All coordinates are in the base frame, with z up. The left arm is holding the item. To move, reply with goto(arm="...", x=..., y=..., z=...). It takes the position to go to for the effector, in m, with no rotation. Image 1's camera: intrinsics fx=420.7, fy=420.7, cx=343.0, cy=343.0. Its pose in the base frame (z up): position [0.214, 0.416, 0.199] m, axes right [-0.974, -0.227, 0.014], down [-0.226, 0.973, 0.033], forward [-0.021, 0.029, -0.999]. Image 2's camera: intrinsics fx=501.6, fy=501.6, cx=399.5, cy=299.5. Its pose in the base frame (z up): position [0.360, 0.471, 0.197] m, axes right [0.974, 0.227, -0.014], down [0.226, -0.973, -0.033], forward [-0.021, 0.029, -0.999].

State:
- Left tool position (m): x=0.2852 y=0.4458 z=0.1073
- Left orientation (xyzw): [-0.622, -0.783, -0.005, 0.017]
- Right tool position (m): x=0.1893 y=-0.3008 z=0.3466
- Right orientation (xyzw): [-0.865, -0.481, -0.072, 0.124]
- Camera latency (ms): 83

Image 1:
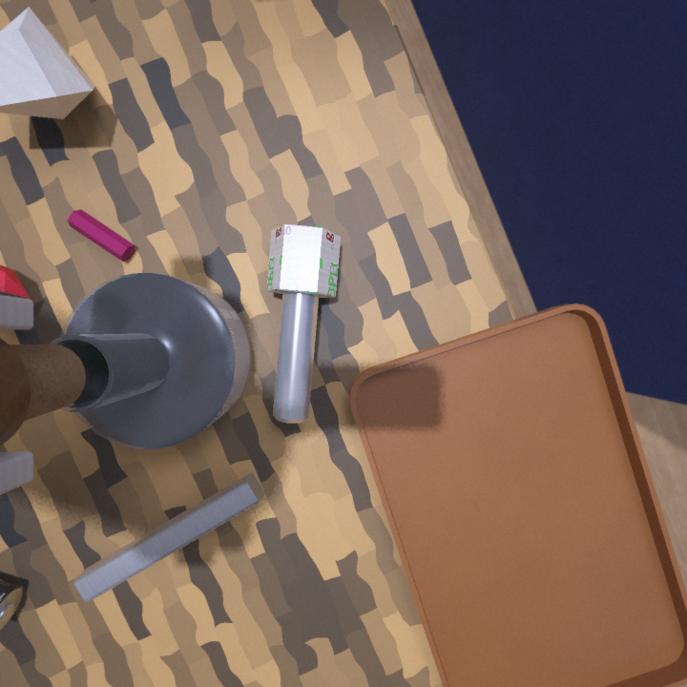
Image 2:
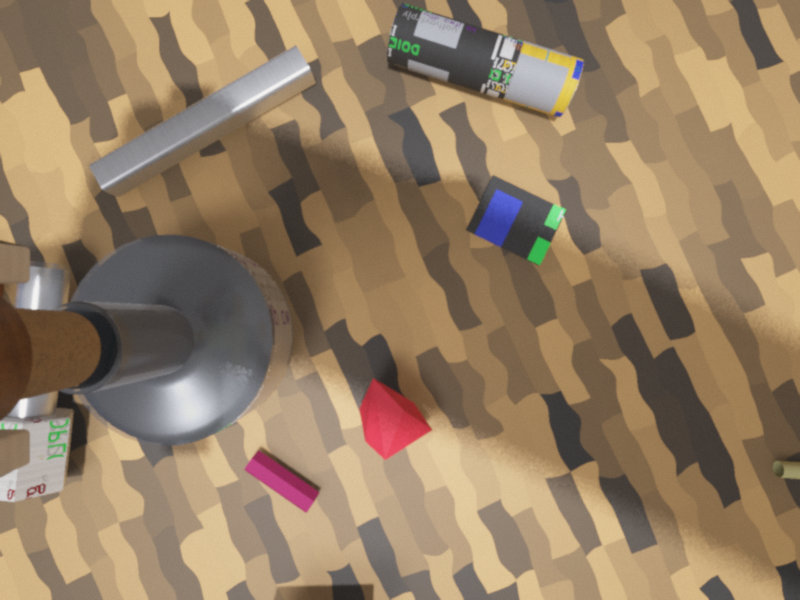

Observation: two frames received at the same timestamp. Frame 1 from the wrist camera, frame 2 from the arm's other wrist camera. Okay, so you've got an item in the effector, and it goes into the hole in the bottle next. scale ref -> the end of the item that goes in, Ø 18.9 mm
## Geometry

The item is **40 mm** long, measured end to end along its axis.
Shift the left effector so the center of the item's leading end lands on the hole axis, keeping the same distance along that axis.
goto(arm="left", x=0.2839, y=0.4454, z=0.1073)
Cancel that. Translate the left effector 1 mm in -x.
goto(arm="left", x=0.2842, y=0.4458, z=0.1073)
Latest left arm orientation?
[-0.622, -0.783, -0.005, 0.017]
